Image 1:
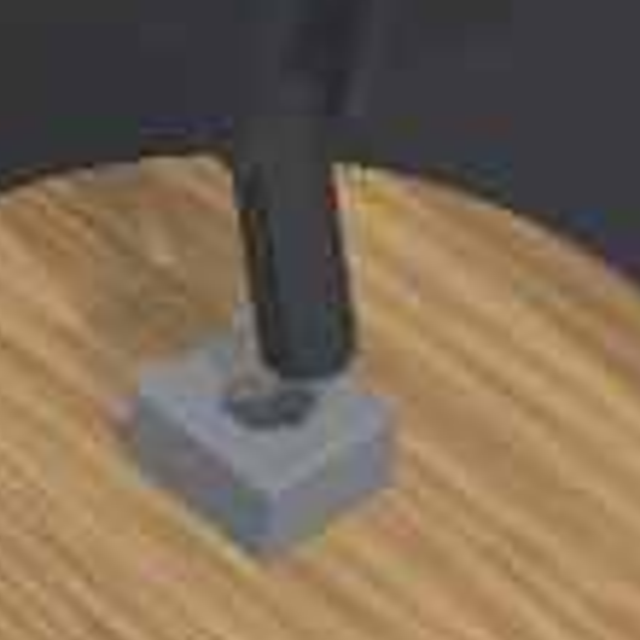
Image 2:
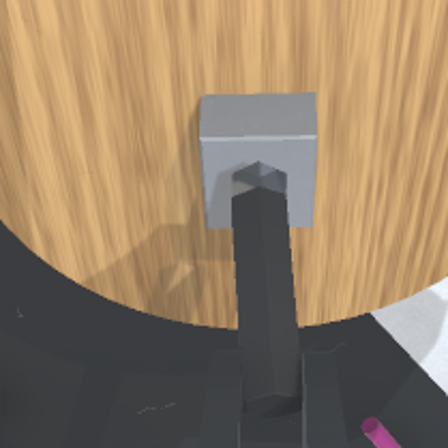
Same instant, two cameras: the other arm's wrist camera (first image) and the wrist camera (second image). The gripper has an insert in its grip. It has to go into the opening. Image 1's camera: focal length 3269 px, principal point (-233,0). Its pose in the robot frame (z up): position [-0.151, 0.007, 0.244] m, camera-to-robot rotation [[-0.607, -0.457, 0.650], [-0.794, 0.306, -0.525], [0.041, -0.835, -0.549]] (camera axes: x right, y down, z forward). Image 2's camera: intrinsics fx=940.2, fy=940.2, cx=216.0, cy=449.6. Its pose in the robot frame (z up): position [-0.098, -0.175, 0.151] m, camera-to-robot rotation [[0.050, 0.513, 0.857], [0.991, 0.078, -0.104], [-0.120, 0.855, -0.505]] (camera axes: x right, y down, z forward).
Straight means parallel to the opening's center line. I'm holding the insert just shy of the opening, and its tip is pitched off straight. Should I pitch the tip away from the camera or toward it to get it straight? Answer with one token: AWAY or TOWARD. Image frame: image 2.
AWAY

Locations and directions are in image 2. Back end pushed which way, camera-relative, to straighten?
Toward the camera.

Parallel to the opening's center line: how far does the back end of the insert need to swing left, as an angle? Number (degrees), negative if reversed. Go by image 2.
4

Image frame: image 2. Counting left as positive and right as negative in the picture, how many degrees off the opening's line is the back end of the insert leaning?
-4°

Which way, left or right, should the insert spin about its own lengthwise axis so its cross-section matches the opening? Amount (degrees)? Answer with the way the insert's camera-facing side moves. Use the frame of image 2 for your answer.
left, 2 degrees

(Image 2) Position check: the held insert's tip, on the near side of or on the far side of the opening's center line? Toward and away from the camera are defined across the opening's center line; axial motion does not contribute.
near side

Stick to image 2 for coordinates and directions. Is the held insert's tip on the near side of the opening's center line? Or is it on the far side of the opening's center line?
near side

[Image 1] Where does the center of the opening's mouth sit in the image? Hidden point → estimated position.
(265,397)

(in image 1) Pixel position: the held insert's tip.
(310,356)

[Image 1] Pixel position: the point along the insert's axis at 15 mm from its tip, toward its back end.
(290,226)

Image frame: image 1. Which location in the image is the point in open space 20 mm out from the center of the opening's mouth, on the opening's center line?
(278,240)

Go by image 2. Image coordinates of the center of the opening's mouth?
(258,186)

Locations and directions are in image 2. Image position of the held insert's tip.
(258,204)

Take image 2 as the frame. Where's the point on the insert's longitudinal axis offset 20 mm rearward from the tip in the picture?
(267,324)

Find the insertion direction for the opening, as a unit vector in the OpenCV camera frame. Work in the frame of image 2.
[0.03, -0.86, 0.51]

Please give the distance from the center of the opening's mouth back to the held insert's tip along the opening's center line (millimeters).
9.2 mm

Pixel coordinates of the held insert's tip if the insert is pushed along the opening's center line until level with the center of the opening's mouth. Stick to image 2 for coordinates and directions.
(258,160)

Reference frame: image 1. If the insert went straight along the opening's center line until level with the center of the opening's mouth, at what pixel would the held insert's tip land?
(303,426)

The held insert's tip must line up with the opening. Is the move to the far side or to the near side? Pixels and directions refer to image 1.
far side

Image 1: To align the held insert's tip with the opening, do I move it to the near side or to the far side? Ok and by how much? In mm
far side, 3.5 mm
